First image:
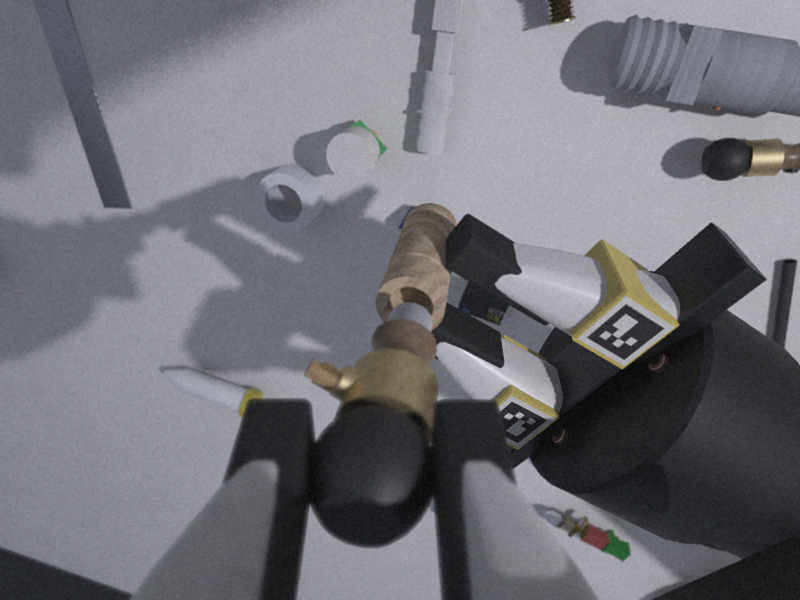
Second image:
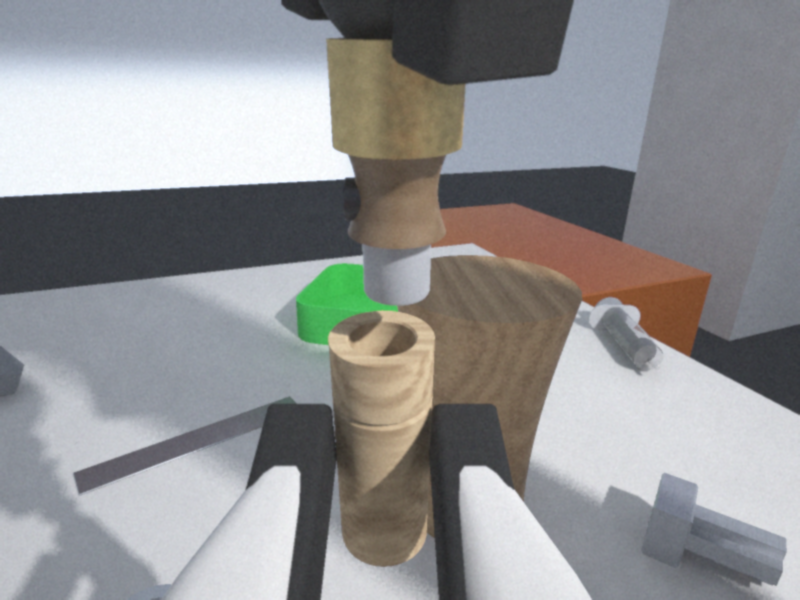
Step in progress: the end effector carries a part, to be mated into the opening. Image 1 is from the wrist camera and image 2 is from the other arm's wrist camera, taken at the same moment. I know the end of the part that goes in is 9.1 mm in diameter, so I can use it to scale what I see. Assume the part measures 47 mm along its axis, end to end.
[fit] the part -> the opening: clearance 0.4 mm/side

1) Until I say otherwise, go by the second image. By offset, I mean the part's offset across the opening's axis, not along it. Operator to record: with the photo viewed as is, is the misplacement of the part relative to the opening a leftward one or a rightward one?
Rightward

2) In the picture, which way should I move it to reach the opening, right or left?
left

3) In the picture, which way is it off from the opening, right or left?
right
